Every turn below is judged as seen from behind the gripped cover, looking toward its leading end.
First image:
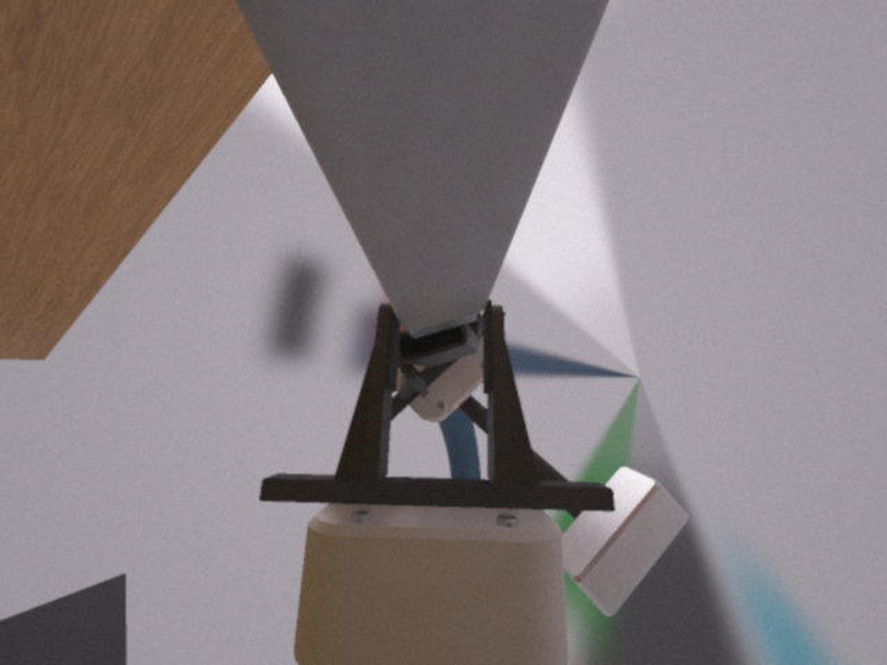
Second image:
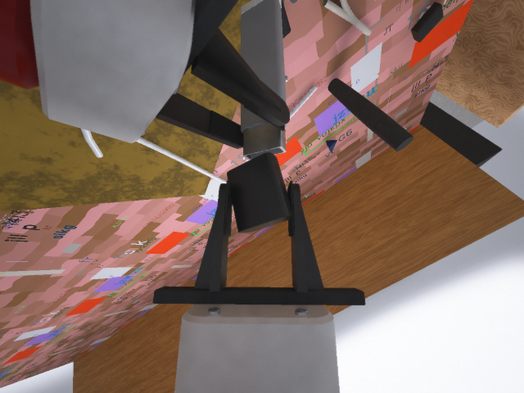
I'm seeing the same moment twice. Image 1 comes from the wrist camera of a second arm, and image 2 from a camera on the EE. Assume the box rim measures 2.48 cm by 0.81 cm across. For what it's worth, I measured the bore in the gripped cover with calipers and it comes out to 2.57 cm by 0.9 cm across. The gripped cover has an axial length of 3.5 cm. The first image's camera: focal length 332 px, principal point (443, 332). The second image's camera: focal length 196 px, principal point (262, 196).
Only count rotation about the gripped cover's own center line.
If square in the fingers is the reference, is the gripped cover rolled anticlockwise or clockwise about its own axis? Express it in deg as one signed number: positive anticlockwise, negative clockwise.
28
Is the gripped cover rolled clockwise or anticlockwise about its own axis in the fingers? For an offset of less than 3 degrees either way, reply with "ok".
anticlockwise
